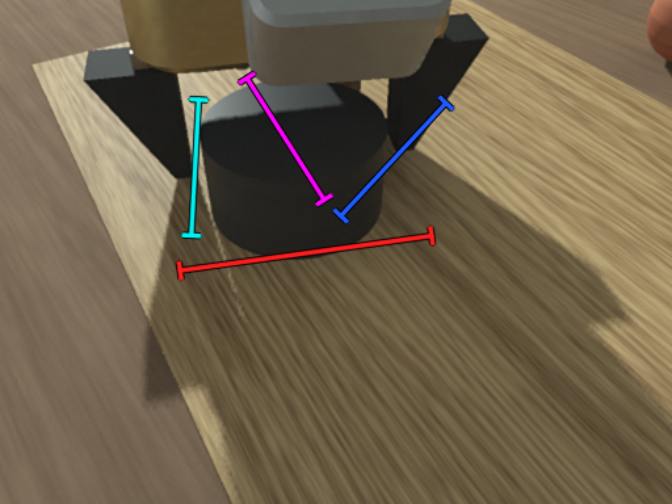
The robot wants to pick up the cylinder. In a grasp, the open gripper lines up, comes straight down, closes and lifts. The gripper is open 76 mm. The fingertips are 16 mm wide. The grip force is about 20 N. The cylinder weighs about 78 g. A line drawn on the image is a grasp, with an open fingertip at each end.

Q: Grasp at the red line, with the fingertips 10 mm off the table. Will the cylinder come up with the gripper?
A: No.
